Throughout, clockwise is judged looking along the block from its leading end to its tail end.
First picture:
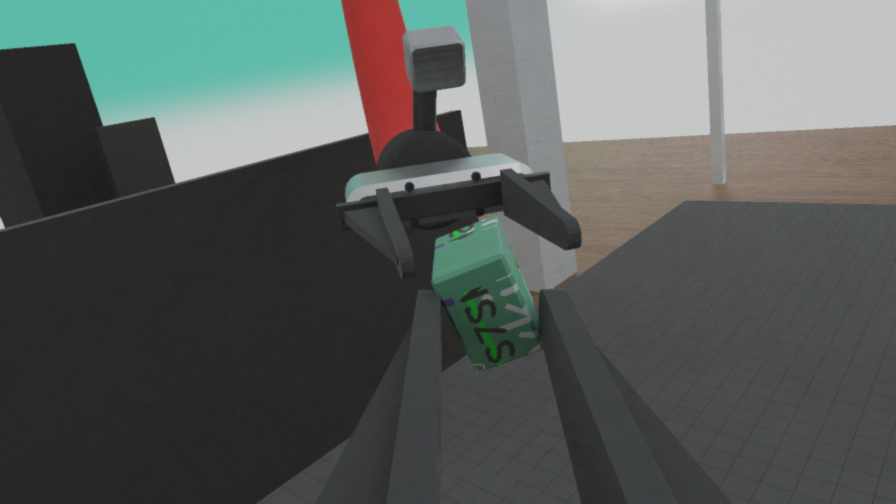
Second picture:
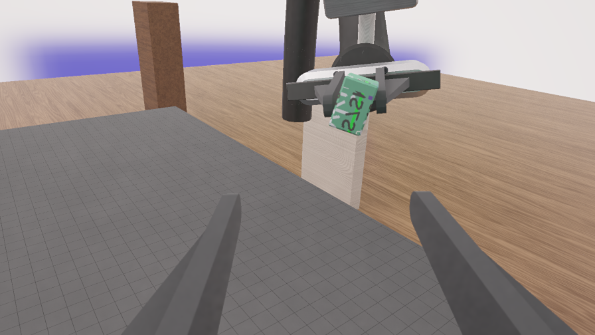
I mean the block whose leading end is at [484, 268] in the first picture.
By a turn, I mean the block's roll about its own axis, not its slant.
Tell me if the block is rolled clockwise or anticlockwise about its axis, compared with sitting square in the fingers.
Clockwise
